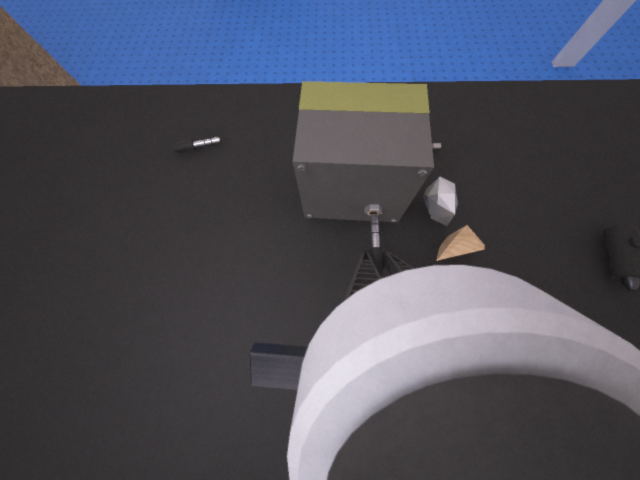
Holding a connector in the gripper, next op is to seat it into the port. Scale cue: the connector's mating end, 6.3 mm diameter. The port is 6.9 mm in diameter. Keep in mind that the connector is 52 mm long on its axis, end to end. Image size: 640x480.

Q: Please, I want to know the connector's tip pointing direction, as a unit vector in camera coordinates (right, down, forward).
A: [0.02, -0.94, 0.33]
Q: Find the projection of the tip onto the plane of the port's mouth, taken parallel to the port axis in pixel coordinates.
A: (373, 212)
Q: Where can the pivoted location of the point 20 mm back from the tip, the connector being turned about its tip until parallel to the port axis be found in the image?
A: (373, 237)
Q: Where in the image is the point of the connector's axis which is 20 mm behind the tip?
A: (375, 237)
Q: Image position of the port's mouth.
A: (373, 213)
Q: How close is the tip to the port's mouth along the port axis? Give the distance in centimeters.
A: 0.20 cm
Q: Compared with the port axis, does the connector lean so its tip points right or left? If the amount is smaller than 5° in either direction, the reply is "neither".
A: neither
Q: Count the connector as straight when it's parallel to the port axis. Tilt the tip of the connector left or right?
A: Right
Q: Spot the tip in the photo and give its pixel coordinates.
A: (373, 214)
